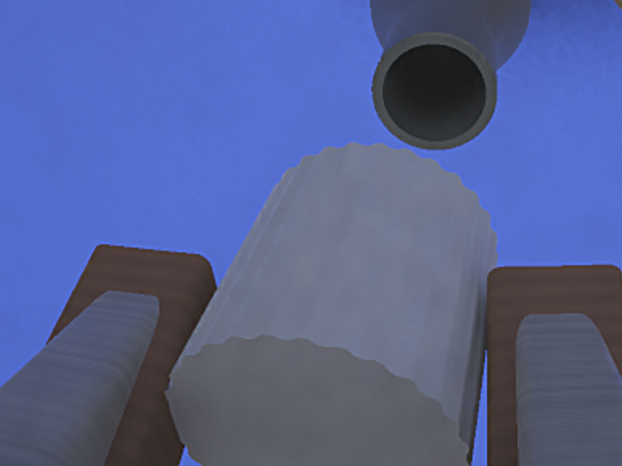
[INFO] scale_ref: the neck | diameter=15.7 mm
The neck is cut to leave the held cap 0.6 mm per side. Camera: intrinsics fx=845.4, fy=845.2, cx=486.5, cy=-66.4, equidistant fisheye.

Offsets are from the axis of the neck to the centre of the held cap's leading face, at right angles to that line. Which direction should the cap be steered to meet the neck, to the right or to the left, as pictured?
It should be steered to the right.
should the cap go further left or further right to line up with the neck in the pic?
further right
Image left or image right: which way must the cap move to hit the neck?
Image right
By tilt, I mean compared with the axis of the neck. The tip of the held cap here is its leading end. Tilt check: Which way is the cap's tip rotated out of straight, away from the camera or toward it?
The tip is rotated 8° toward the camera.
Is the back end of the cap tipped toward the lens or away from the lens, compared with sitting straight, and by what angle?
Away from the lens, 8°
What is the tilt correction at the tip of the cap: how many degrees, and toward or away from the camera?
8° away from the camera
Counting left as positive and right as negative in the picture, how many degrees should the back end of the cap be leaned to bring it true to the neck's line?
-3°
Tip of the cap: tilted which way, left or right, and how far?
3° to the right
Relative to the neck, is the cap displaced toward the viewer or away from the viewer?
Away from the viewer
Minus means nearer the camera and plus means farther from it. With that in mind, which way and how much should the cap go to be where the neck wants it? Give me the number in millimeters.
-5.7 mm
